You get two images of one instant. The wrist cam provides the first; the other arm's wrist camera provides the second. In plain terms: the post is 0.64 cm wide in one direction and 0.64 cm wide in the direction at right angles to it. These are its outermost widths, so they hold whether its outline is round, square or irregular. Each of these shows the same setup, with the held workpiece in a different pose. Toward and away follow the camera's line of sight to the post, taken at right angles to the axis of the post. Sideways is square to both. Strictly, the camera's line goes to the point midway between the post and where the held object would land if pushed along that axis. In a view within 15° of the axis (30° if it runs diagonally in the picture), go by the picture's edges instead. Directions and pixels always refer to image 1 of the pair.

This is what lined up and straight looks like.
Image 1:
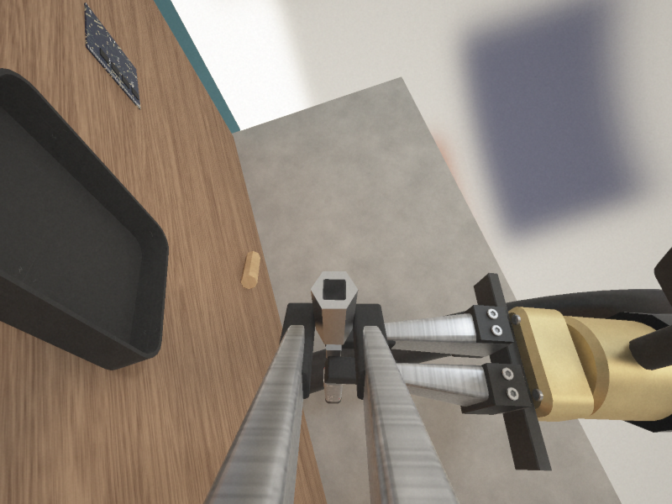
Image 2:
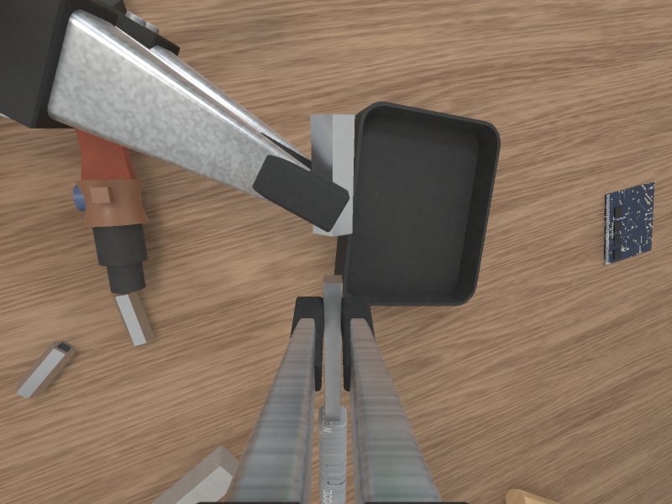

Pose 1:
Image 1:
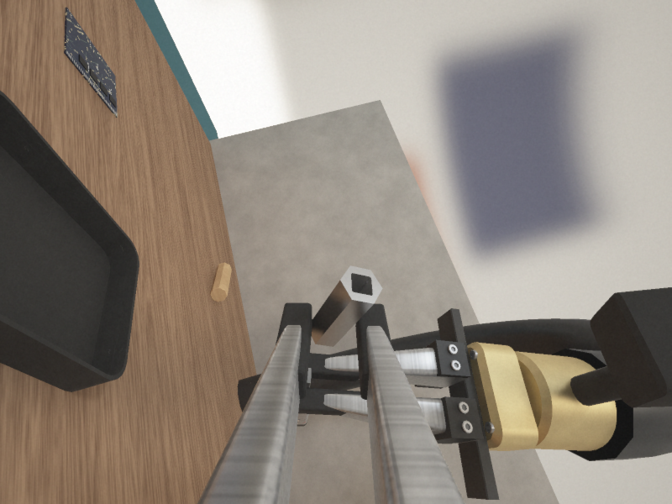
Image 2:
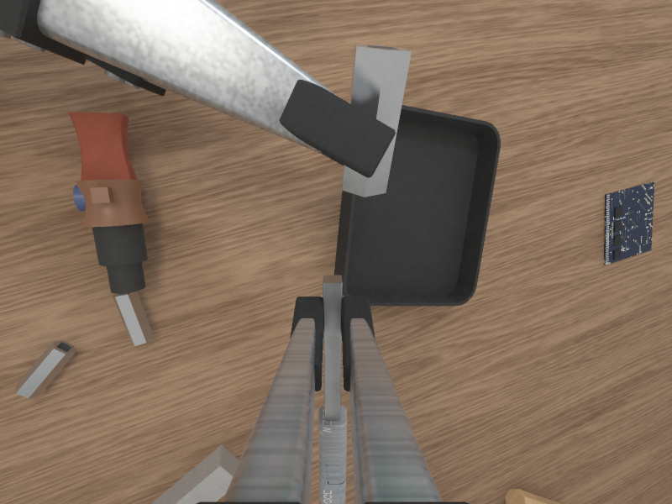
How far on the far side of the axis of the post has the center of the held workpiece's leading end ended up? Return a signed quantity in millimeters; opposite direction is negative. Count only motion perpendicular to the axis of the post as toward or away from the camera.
+9

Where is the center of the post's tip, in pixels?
(303,375)

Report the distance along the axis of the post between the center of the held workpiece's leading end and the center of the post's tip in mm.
31 mm

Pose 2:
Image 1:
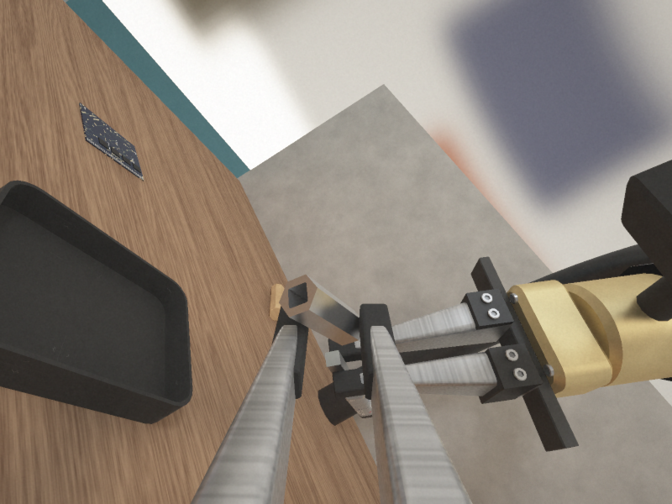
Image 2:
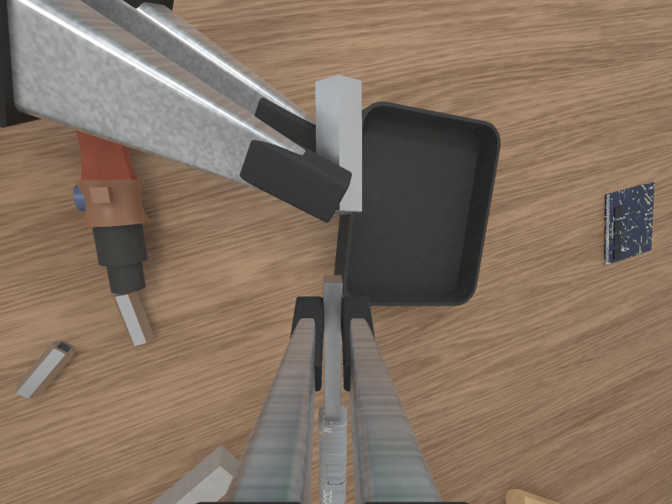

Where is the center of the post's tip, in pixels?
(332,358)

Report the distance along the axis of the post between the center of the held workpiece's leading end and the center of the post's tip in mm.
25 mm
